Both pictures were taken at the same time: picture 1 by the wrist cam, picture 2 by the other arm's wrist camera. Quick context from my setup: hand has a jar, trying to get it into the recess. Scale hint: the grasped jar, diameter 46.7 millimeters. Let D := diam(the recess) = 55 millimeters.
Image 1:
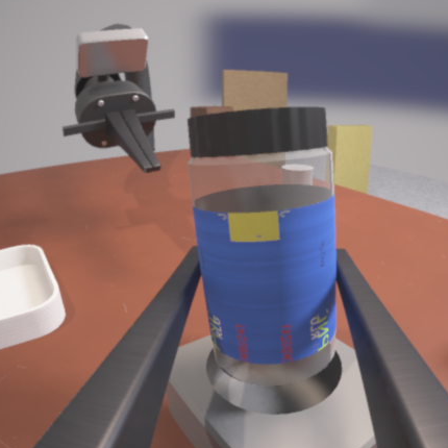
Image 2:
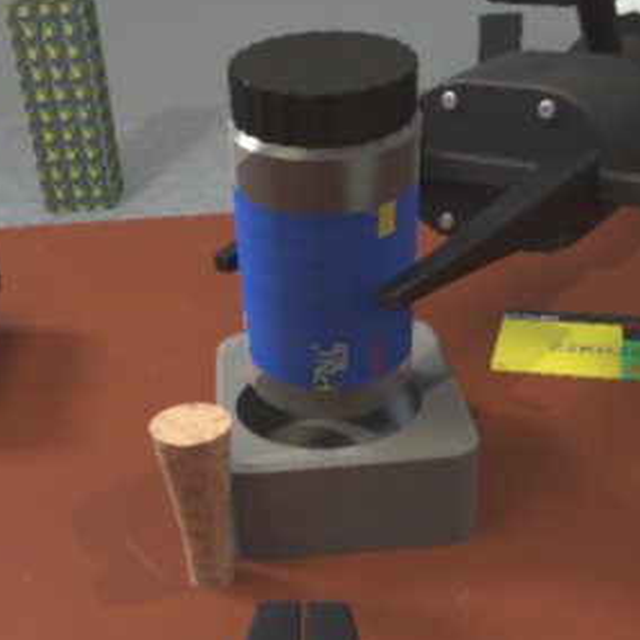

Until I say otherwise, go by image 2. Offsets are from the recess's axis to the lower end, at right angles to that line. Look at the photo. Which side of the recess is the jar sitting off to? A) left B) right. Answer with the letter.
B

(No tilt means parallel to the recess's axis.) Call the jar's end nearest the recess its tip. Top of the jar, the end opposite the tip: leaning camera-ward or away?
Camera-ward

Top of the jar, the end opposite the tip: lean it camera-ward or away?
Away

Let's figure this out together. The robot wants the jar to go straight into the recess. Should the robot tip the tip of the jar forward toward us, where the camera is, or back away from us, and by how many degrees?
Forward toward us, 7 degrees.

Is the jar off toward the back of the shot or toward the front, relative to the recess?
Toward the back

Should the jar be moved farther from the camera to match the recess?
No

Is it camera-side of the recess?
No.
